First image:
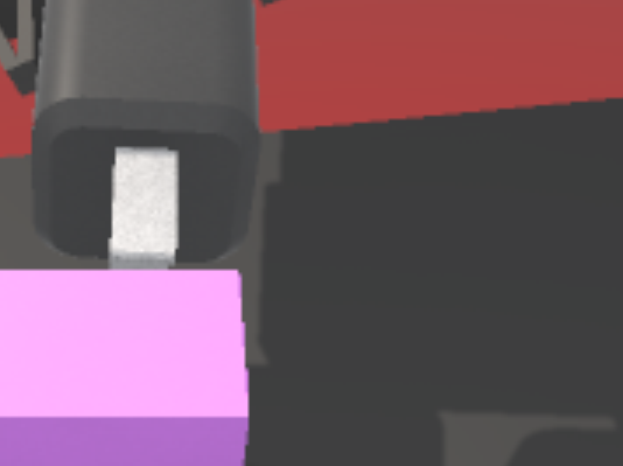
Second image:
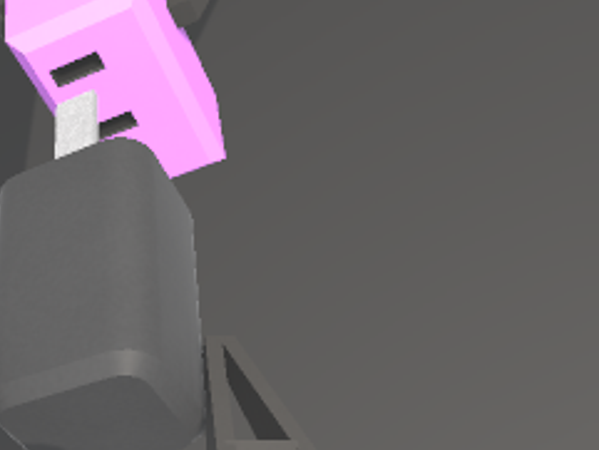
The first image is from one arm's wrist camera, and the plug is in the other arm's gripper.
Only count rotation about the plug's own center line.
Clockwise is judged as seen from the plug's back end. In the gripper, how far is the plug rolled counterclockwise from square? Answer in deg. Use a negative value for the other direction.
27.4

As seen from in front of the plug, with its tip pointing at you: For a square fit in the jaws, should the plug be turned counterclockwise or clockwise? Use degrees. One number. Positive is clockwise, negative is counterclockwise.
-27.4

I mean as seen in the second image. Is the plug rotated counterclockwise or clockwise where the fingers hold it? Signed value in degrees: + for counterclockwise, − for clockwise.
27.4

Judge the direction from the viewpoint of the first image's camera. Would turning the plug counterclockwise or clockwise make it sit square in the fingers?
counterclockwise

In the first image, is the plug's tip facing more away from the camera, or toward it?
toward
